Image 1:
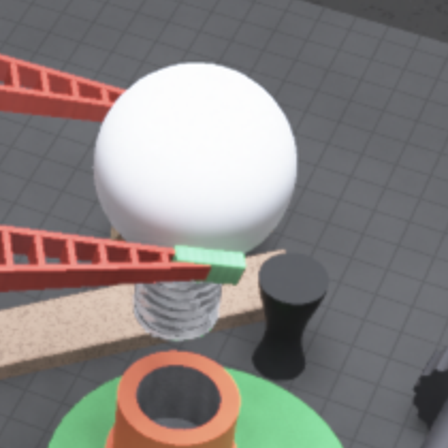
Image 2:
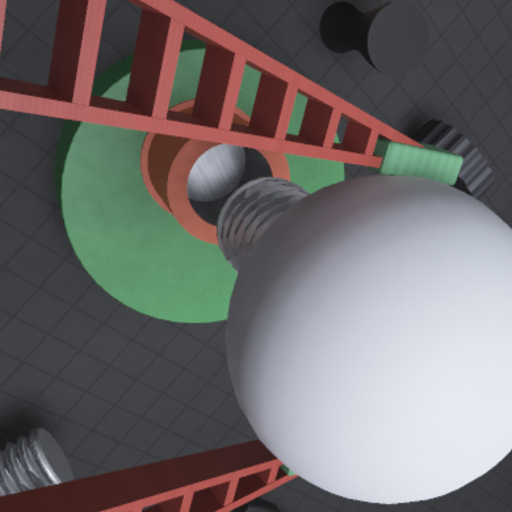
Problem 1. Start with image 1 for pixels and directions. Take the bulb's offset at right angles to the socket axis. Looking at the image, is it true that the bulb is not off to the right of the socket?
Yes
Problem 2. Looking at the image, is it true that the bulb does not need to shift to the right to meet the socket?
No
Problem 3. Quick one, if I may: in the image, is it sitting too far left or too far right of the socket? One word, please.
left
